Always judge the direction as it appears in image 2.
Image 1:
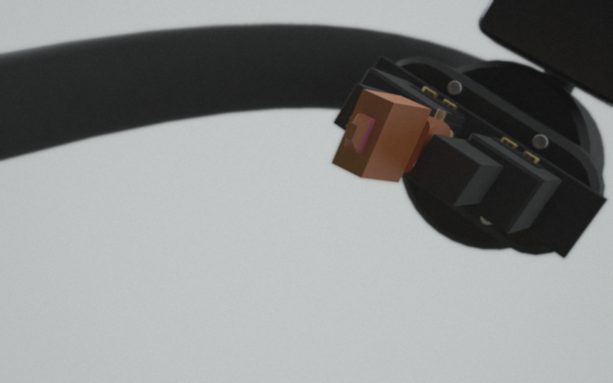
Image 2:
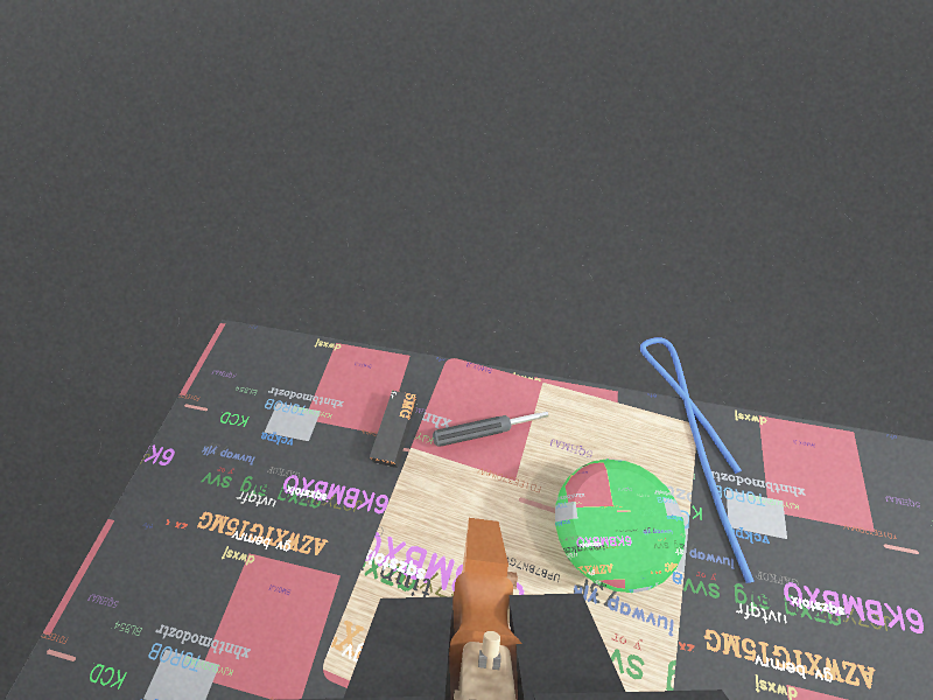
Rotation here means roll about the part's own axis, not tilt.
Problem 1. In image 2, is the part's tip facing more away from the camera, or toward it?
Away

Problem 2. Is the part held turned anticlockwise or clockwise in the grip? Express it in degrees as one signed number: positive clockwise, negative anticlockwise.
9

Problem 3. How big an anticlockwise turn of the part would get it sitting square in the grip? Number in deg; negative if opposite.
9
